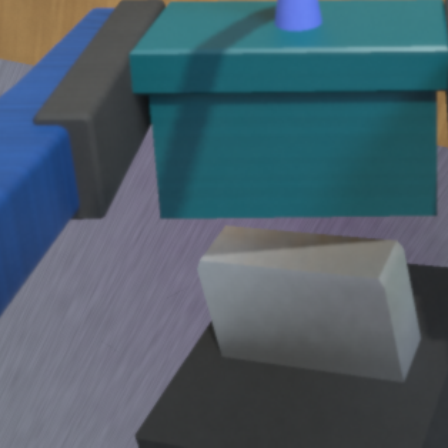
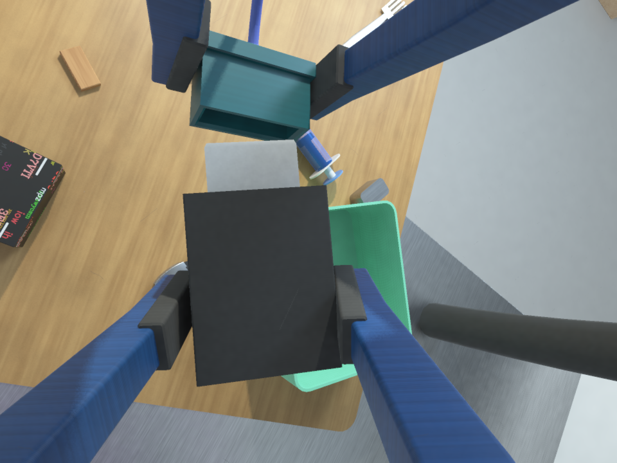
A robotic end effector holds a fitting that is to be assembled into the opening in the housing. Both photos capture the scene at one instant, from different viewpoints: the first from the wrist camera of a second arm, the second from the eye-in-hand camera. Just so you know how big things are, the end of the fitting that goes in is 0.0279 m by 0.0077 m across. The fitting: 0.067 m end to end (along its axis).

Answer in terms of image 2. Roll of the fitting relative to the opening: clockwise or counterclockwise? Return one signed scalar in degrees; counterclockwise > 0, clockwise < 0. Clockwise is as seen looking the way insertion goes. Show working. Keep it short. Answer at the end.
Across its tip, its midline runs from [207, 146] to [292, 142]
Matched to the opening, that would run from [208, 142] to [288, 146]
So it's rolled about 18° counterclockwise
So: 18
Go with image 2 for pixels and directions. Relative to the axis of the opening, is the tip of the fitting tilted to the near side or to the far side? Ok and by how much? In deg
near side, 7°
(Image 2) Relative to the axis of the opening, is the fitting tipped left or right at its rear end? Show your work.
Tip at [250, 144]
50 mm back along its center line: [263, 304]
If it were straight, that would be at [245, 306]
The difference has a component of 17.9 px right
At about 3.35 px/mm, that's 17.9 / 3.35 = 5.3 mm
Its rear end leans asin(5.3 / 50) = 6° that way, so its tip points left
So: right
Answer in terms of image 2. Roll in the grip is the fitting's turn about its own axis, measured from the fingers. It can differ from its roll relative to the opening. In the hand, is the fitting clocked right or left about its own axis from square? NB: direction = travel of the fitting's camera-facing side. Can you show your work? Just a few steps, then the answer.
Across its tip, its midline runs from [207, 146] to [292, 142]
Square in the fingers, that would run from [208, 148] to [292, 141]
So it's rolled about 9° right
So: right
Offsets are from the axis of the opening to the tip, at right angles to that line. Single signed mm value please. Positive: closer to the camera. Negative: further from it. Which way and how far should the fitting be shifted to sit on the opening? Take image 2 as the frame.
-4.0
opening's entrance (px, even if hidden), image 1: [305, 185]
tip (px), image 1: [297, 250]
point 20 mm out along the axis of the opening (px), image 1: [311, 310]
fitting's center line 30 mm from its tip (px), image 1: [336, 415]
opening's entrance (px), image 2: [250, 127]
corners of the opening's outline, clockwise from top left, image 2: [206, 109], [300, 130], [286, 142], [198, 124]
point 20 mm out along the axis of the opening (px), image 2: [248, 186]
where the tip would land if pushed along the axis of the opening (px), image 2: [251, 122]
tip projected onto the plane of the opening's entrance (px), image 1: [295, 201]
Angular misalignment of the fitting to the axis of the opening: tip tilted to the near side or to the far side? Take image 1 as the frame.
near side
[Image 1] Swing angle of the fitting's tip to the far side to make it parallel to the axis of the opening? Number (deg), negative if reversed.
4
